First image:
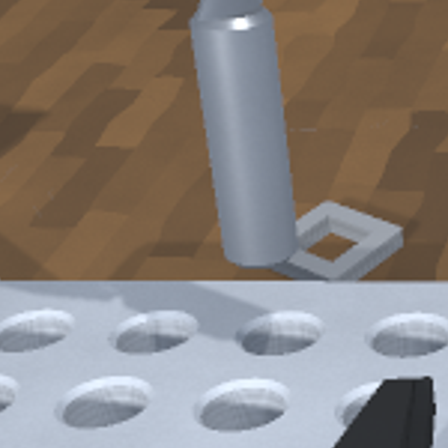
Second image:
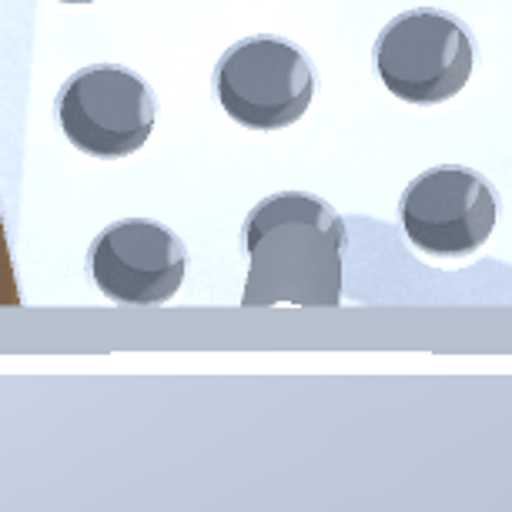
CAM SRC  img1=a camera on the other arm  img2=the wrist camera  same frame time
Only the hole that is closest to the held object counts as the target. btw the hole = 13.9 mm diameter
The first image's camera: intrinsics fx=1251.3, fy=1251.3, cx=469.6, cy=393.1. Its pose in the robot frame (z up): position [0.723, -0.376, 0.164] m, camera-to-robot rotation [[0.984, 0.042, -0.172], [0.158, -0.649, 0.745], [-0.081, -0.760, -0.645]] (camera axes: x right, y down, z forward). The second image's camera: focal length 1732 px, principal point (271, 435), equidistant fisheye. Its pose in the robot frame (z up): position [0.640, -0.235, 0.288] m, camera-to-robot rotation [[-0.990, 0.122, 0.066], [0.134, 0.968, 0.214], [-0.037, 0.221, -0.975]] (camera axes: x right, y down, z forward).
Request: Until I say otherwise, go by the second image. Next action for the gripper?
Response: Swing the held object's back end 2° right, pivoting on its leading end. Shift the held object 1.0 mm toward the bottom of the picture. Then slide it straight in.
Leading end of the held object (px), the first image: (262, 256)
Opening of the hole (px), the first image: (279, 333)
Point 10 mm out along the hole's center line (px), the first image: (271, 283)
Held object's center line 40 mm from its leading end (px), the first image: (231, 23)
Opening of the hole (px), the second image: (293, 242)
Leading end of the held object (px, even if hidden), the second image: (296, 264)
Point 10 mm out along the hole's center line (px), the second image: (293, 260)
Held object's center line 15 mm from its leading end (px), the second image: (292, 293)
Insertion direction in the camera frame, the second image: [0.01, -0.36, 0.93]
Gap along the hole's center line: 15.7 mm
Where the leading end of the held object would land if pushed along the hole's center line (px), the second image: (295, 235)
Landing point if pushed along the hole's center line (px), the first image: (275, 335)
